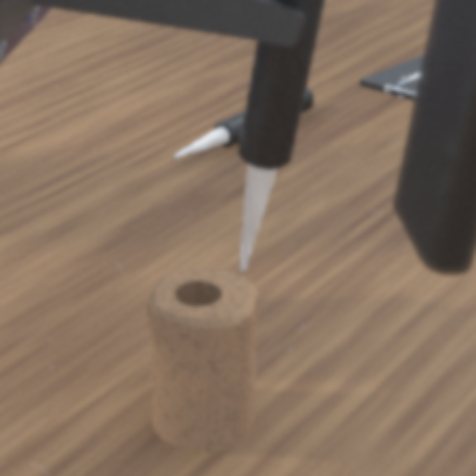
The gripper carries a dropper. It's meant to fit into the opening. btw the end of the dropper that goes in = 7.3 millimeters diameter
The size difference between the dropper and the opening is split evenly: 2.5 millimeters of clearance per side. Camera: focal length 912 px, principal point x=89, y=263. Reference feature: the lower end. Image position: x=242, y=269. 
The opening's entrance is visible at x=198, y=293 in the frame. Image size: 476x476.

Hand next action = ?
Tilt the dropper's back end 8° left and 6° away from the camera, pivoting on its lower end. Shift the dropper 11.2 mm left. Then push it straight in.
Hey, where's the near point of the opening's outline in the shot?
x=197, y=306
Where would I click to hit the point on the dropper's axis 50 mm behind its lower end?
x=277, y=86
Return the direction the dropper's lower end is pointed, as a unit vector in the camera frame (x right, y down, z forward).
[-0.05, 0.80, 0.60]
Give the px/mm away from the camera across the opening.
2.1
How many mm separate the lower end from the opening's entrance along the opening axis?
7.6 mm
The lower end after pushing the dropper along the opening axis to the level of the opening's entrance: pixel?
x=242, y=294
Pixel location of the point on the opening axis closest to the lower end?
x=197, y=268
